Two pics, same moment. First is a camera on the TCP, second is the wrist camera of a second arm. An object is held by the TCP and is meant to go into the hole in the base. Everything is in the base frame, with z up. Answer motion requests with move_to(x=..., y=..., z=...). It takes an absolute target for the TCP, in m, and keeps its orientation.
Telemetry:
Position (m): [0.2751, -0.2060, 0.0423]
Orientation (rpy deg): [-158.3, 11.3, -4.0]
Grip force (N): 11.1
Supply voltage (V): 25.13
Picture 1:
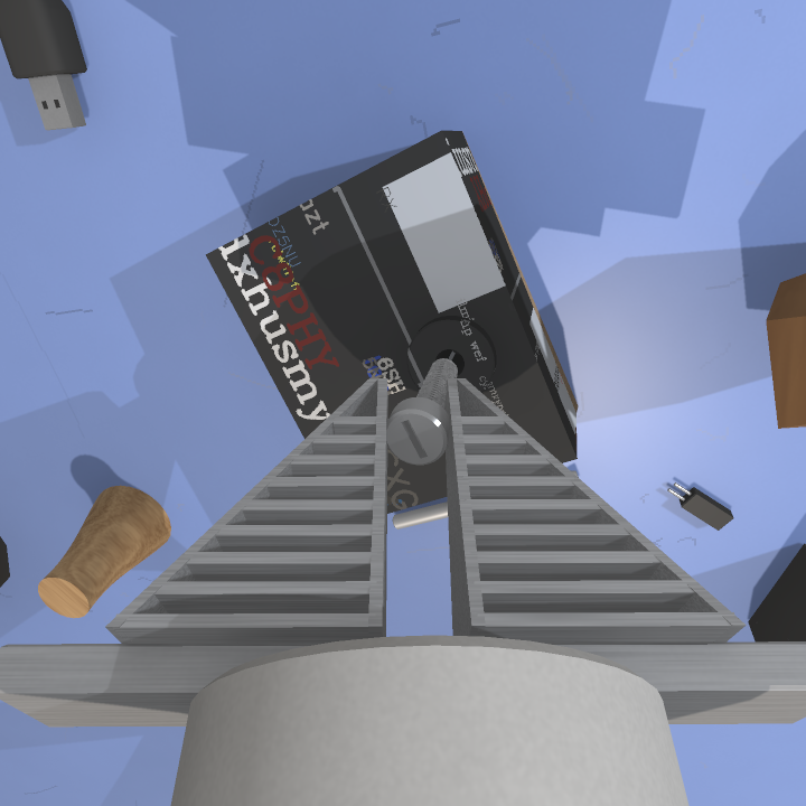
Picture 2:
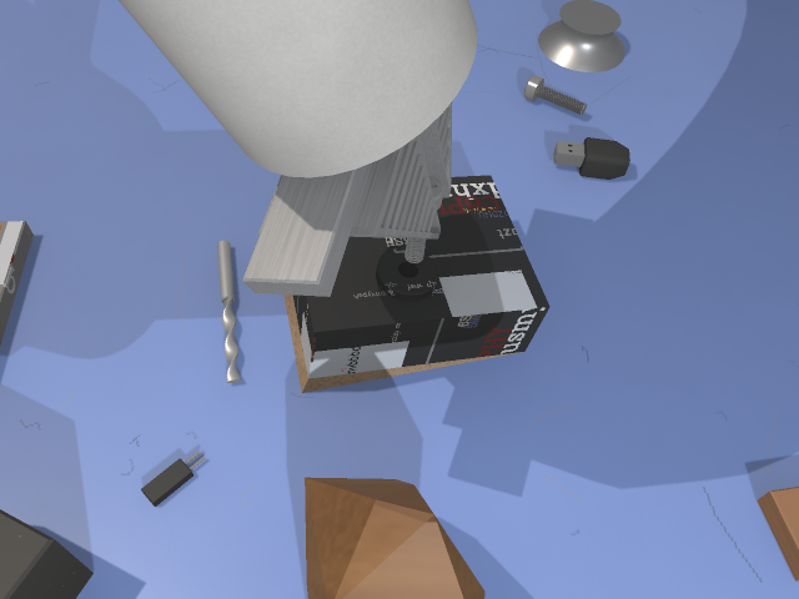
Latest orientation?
[-158.3, 11.3, -4.0]
